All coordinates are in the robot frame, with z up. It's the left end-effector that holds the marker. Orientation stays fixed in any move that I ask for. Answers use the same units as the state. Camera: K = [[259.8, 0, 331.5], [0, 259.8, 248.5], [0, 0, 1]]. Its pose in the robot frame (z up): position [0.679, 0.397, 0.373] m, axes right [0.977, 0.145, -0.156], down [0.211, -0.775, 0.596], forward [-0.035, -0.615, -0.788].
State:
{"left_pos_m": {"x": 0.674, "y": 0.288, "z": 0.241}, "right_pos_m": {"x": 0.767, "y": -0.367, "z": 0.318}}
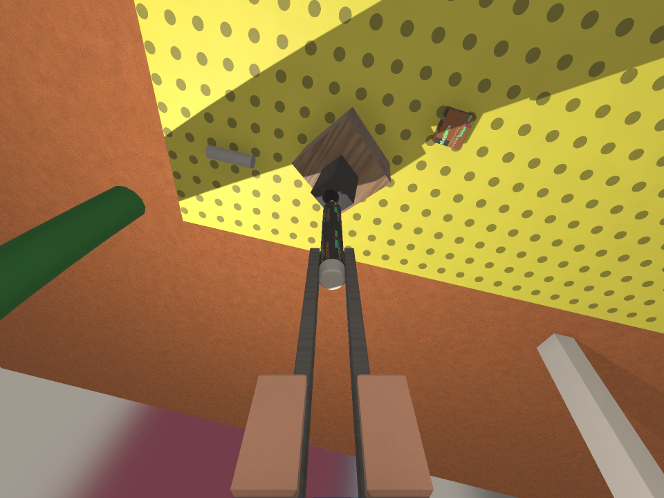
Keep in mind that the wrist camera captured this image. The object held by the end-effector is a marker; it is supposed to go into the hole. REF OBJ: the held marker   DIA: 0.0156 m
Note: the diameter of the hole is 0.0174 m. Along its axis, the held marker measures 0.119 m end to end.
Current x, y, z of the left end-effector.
{"x": 0.674, "y": 0.288, "z": 0.241}
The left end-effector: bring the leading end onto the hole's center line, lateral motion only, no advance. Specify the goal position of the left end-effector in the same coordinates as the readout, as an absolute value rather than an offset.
{"x": 0.671, "y": 0.285, "z": 0.241}
